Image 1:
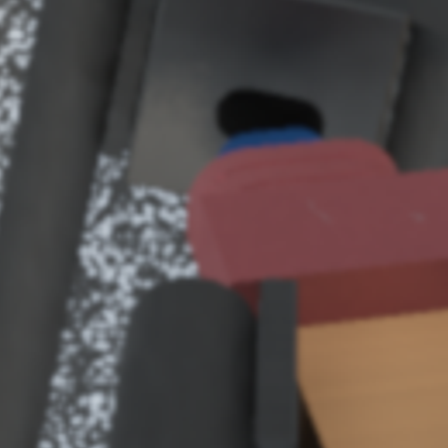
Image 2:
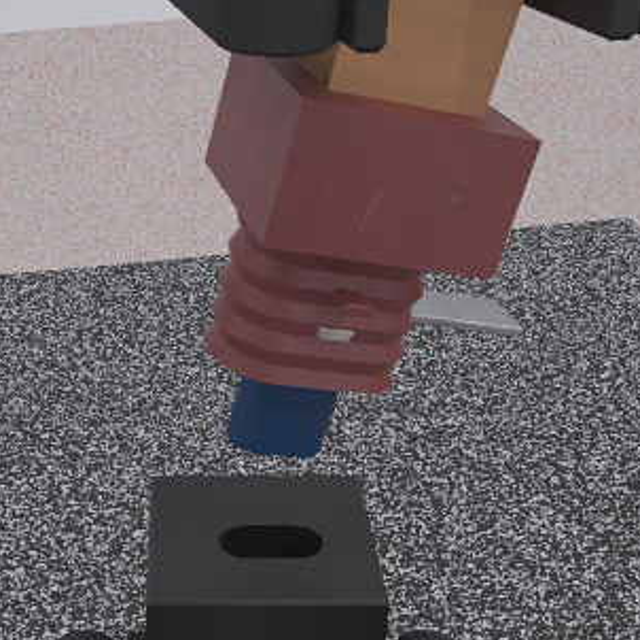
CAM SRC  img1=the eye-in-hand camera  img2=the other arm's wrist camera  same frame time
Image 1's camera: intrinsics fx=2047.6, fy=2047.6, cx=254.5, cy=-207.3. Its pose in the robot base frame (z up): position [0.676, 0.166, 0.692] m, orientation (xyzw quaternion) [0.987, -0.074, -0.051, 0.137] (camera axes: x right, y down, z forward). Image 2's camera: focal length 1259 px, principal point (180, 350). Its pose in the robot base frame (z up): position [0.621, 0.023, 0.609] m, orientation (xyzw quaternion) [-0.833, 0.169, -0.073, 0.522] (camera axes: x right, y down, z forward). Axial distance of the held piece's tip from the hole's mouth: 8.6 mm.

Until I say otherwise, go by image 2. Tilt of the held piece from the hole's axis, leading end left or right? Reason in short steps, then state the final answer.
Leading end at (272, 442)
30 mm back along its center line: (383, 75)
If it were straight, that would be at (286, 65)
The difference has a component of 98.2 px right
At about 14.48 px/mm, that's 98.2 / 14.48 = 6.8 mm
Its tail end leans asin(6.8 / 30) = 13° that way, so its leading end points left
Answer: left

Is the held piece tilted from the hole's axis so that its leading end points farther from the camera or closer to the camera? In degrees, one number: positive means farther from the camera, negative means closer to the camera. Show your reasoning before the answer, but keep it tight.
If it were straight, the held piece would be seen about 60° from end-on
It's seen about 63° from end-on
Its tail end leans 63 - 60 = 3° farther from the camera, so its leading end points closer to the camera
Answer: -3

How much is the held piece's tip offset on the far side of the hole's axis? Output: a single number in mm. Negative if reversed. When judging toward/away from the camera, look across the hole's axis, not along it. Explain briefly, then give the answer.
Image 2: leading end at (272, 442), hole at (271, 541)
Image 1: leading end at (270, 156), hole at (269, 120)
Let g be the gap along the axis, d the offset away from image 2's camera, and s the offset to the right in image 2
s ≈ -0.2 mm
In image 2 it looks 7.8 mm out along the axis: 0.83 g + 0.56 d = 7.8
In image 1 it looks 2.5 mm out along the axis: 0.43 g - 0.87 d + 0.23 s = 2.5
Solving: g = 8.5 mm, d = 1.3 mm
Answer: 1.3

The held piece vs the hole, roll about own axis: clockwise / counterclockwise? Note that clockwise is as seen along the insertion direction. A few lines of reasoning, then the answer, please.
Across its leading end, its midline runs from (226, 438) to (317, 447)
Matched to the hole, that would run from (224, 432) to (320, 452)
So it's rolled about 12° counterclockwise
Answer: counterclockwise

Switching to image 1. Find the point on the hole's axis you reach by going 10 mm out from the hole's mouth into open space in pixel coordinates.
(267, 181)

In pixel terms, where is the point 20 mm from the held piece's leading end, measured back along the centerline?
(336, 306)

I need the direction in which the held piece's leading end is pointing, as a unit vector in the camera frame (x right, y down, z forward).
[-0.20, -0.31, 0.93]

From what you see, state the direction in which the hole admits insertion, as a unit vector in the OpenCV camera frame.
[0.02, -0.28, 0.96]

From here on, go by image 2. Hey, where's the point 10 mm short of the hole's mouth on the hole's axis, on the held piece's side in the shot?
(275, 434)

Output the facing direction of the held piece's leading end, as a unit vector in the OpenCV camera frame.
[-0.23, 0.88, 0.41]

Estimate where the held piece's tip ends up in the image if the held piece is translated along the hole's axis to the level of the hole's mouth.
(269, 532)

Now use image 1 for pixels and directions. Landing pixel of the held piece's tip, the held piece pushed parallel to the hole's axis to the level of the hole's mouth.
(272, 105)
